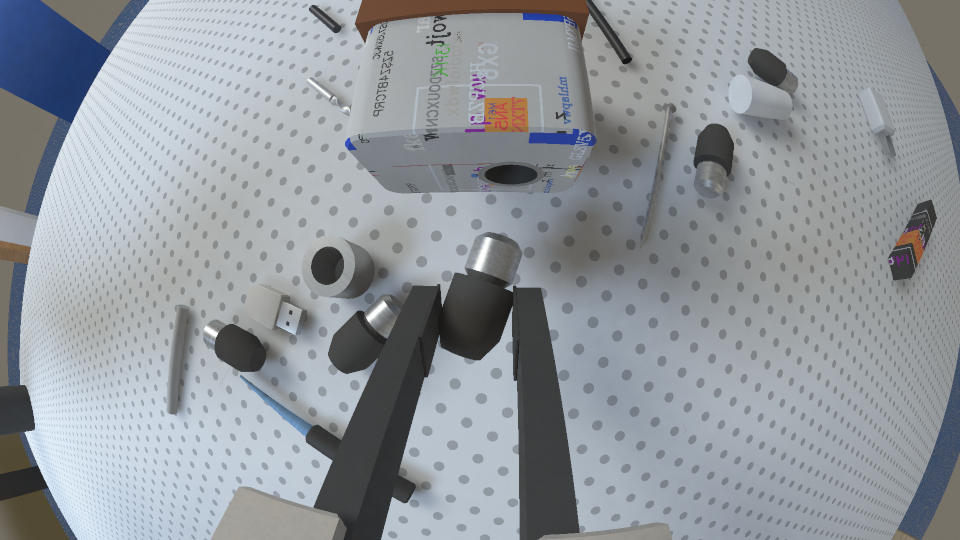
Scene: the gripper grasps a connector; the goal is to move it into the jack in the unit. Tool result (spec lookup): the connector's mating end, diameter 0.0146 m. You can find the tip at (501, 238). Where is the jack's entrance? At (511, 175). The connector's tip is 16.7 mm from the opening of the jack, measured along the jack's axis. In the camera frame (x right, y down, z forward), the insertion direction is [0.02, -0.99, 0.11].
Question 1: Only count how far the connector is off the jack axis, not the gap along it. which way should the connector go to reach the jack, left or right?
right
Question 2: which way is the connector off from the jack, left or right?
left
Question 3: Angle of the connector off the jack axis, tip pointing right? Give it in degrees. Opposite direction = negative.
+19
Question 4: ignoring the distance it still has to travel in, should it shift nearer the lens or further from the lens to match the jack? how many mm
nearer the lens, 8.2 mm
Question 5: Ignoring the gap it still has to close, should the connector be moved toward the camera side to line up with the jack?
Yes
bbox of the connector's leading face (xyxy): [485, 231, 517, 245]
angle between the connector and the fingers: 60 deg
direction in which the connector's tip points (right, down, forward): [0.34, -0.94, 0.09]
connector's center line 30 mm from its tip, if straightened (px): (499, 341)
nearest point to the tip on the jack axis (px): (511, 232)
